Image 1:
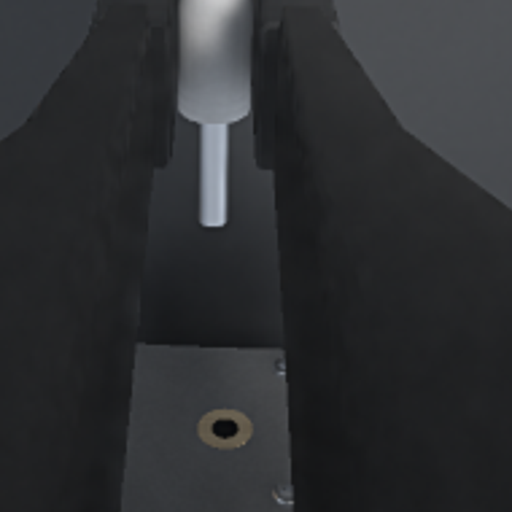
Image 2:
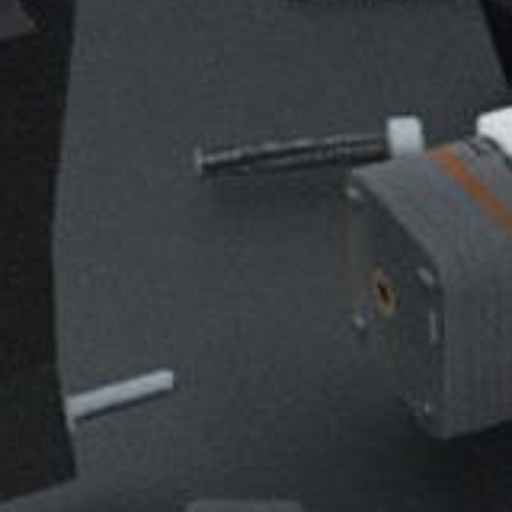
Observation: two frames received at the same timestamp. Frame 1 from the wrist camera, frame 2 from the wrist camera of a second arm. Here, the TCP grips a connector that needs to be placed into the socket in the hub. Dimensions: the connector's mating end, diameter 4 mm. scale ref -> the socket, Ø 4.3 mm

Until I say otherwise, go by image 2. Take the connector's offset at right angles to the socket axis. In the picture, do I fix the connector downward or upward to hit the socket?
Fix it upward in the picture.
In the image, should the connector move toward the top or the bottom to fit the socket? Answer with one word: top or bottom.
top
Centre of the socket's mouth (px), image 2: x=383, y=293
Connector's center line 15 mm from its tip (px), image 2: x=84, y=407
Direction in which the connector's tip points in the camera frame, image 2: [0.91, -0.28, 0.31]
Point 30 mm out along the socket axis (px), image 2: x=218, y=342
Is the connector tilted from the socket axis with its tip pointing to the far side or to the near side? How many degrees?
0 deg
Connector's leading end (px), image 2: x=172, y=380
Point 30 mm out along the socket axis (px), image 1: x=229, y=288
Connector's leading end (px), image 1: x=212, y=221
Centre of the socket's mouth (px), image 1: x=225, y=428
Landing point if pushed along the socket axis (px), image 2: x=390, y=315
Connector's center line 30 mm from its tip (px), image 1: x=215, y=18
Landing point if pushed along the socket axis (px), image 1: x=208, y=414
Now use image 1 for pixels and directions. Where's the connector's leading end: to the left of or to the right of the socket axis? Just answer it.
Left
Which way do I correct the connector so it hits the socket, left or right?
right
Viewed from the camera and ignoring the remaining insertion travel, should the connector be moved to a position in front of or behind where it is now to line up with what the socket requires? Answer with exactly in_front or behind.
in_front
